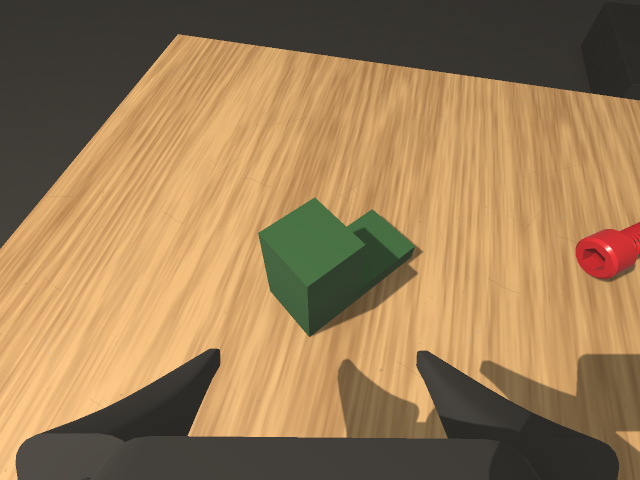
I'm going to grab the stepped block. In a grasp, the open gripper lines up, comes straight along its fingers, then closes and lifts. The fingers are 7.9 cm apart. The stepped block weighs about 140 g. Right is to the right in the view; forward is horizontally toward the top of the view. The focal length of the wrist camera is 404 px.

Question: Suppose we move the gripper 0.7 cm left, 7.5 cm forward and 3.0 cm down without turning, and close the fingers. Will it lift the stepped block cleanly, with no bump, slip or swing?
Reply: Yes
